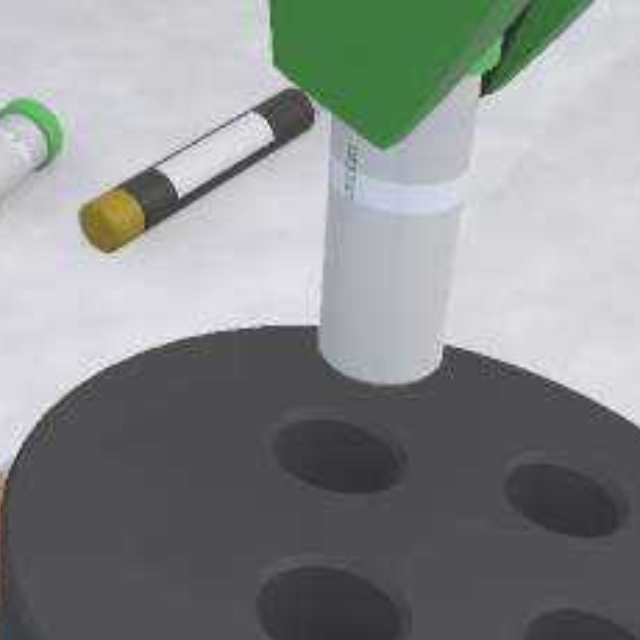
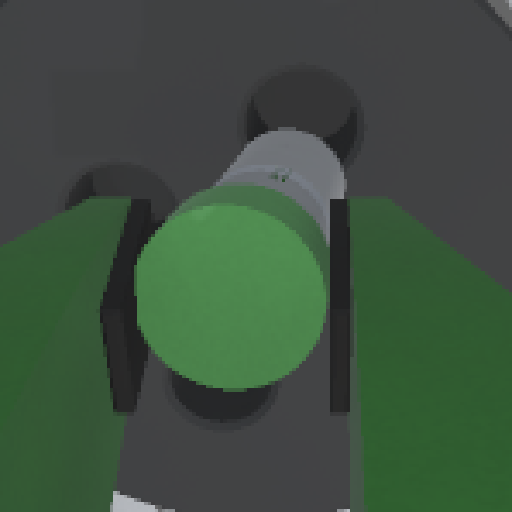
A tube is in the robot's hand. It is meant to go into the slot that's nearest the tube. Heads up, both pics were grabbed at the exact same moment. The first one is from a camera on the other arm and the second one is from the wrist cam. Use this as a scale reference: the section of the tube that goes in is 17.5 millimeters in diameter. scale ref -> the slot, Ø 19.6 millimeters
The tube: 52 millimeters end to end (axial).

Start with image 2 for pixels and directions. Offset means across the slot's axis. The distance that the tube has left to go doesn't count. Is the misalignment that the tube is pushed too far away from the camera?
Yes
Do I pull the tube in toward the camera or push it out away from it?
Pull it in toward the camera, 3.6 mm.
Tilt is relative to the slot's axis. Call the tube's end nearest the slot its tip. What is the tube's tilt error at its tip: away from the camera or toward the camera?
The tip is off by 5° away from the camera.
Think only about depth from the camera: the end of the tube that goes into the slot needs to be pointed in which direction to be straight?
Toward the camera
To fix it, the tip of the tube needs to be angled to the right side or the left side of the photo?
It needs to be angled to the left side.
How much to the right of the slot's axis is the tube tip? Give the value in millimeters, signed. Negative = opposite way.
-1.0
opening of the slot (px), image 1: [337, 449]
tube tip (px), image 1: [380, 354]
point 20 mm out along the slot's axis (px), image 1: [364, 335]
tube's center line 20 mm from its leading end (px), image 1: [393, 221]
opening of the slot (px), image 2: [301, 127]
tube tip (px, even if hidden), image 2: [289, 183]
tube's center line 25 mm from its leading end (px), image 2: [265, 228]
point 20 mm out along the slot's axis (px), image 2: [297, 163]
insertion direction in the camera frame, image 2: [0.00, -0.33, 0.94]
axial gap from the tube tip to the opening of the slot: 19.1 mm
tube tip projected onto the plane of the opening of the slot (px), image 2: [293, 146]
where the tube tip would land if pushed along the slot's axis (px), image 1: [353, 463]
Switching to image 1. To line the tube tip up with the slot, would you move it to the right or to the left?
left
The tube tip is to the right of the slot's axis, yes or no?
yes
